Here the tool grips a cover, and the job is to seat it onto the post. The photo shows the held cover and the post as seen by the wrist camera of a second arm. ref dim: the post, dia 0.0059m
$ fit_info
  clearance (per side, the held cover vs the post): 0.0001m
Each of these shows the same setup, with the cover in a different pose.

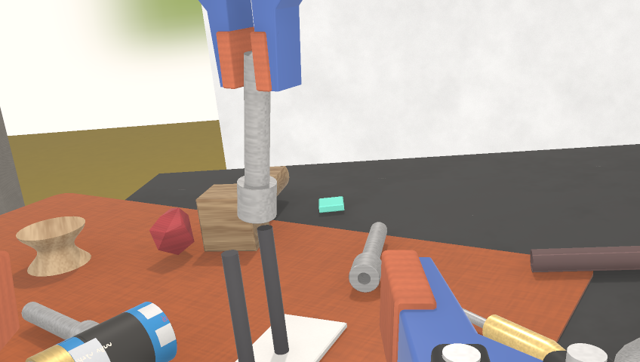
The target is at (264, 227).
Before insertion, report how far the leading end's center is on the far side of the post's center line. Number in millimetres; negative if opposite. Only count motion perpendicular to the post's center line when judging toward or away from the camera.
+2.1
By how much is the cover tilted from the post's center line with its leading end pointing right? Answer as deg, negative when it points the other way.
-7.3
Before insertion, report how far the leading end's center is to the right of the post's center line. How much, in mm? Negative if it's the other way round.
-2.2
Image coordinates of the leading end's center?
(256, 215)
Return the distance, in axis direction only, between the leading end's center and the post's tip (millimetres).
4.7 mm

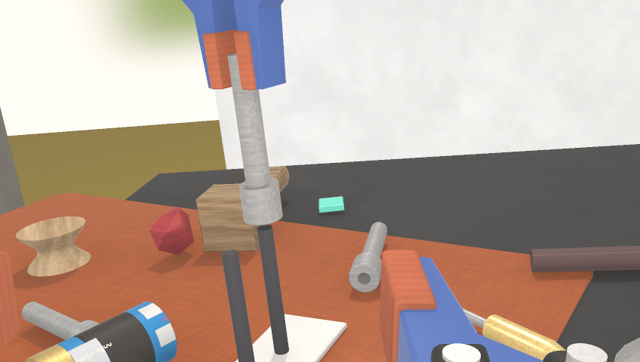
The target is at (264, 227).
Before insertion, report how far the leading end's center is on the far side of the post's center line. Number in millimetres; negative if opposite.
0.0
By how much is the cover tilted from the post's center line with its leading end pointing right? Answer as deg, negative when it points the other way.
0.0
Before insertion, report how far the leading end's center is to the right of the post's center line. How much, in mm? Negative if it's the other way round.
0.0
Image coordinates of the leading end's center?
(263, 218)
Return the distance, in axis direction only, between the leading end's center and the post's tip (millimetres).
3.7 mm

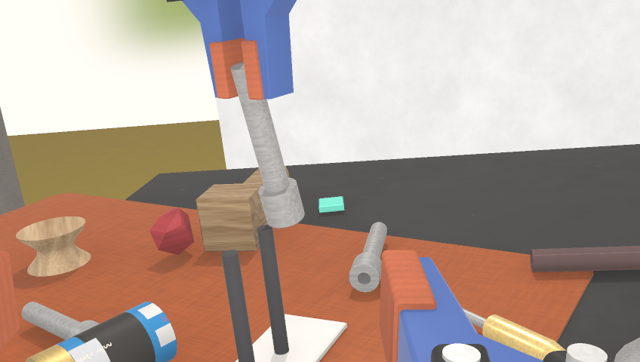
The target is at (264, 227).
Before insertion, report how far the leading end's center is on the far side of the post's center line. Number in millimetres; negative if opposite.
+2.9
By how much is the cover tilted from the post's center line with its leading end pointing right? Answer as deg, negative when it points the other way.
+7.4
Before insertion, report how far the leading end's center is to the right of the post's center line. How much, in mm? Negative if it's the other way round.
+8.5
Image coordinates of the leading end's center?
(286, 218)
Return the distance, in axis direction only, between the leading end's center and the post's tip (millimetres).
1.5 mm
